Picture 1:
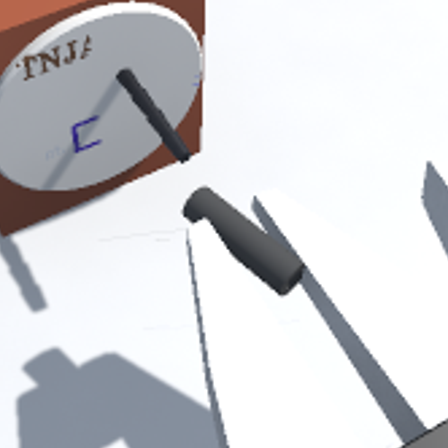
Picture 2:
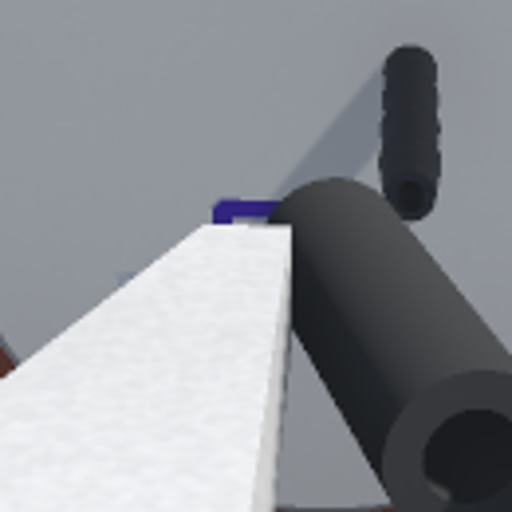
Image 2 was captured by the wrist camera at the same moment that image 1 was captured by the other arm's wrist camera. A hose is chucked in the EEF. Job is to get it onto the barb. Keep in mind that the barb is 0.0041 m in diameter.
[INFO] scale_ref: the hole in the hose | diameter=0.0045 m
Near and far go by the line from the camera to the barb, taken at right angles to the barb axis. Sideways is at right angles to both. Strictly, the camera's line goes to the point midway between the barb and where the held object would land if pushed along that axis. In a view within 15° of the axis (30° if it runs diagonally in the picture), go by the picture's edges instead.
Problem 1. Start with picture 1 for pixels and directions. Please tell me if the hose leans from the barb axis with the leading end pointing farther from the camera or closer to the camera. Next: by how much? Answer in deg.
Closer, 6 deg

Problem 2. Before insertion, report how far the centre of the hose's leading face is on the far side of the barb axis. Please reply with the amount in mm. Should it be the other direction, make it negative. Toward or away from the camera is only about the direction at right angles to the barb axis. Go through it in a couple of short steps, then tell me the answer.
Picture 1: leading end at [195, 201], barb at [185, 158]
Picture 2: leading end at [329, 246], barb at [410, 197]
Let g be the gap along the axis, d the offset away from picture 1's camera, and s the offset to the right in picture 1
s ≈ -3.7 mm
In picture 1 it looks 8.5 mm out along the axis: 0.84 g + 0.55 d + 0.01 s = 8.5
In picture 2 it looks 2.7 mm out along the axis: 0.32 g + 0.89 d - 0.34 s = 2.7
Solving: g = 11.9 mm, d = -2.7 mm
So: -2.7

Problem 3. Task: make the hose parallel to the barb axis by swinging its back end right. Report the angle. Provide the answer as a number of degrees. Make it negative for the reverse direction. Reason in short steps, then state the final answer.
Leading end at [195, 201]
20 mm back along its center line: [266, 258]
If it were straight, that would be at [246, 272]
The difference has a component of 24.6 px right
At about 5.07 px/mm, that's 24.6 / 5.07 = 4.9 mm
Its back end leans asin(4.9 / 20) = 14° that way, so its leading end points left
So: -14

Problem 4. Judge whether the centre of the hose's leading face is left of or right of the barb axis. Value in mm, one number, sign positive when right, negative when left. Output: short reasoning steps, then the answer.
Leading end at [195, 201], barb at [185, 158]
Gap along the axis ≈ 12.0 mm
Pushed straight on, it lands at [167, 162]
Its miss has a component of 16.9 px left
Scale that way ≈ 4.61 px/mm
Offset = 16.9 / 4.61 = 3.7 mm
So: -3.7
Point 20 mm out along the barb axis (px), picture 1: [233, 223]
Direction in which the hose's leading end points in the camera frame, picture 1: [-0.70, -0.56, 0.43]
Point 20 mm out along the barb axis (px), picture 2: [409, 320]
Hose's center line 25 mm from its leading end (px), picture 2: [459, 437]
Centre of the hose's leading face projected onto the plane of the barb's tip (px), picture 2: [337, 178]

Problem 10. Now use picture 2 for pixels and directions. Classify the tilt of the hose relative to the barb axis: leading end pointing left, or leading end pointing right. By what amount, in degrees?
Left, 15 deg

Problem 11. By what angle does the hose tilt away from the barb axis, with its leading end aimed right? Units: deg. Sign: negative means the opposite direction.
-15

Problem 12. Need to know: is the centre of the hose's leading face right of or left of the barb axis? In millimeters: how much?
Left, 4.4 mm

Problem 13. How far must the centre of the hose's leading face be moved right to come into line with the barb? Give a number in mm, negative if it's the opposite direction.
4.4
